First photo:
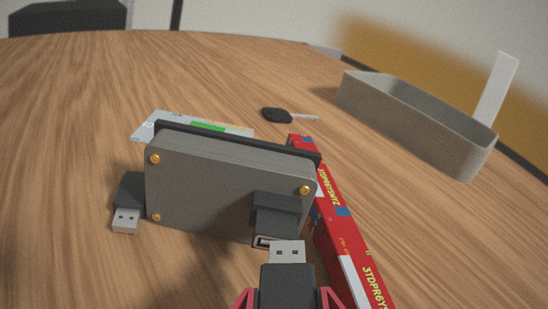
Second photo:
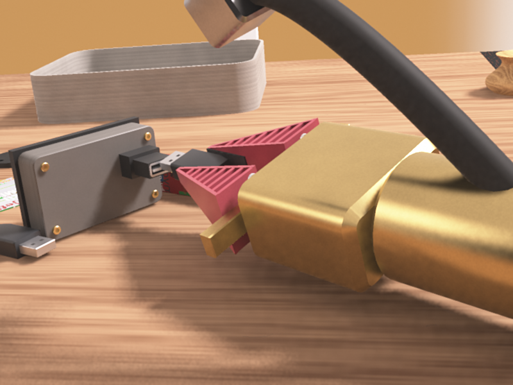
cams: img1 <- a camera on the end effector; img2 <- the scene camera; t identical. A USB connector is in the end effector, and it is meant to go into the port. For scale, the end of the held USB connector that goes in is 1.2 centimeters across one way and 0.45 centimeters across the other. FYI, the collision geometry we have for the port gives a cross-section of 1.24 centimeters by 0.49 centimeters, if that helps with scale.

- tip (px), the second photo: (168, 160)
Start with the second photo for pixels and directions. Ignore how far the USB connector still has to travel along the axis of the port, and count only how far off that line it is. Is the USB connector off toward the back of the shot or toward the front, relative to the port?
Toward the back
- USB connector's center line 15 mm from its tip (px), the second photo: (187, 164)
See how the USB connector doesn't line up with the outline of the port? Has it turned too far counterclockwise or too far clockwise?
counterclockwise
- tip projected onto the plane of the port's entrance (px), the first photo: (287, 240)
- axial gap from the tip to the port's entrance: 1.7 mm
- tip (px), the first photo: (287, 244)
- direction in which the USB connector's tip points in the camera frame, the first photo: [0.03, -0.51, 0.86]
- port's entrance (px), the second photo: (161, 167)
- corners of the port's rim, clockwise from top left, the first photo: (258, 236), (292, 242), (289, 251), (255, 245)
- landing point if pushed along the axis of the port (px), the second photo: (166, 159)
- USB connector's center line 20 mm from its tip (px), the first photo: (287, 291)
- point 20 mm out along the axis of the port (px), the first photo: (272, 290)
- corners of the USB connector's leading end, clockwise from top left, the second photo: (158, 162), (175, 150), (178, 158), (161, 169)
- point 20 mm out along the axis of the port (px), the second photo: (186, 173)
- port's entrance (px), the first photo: (274, 244)
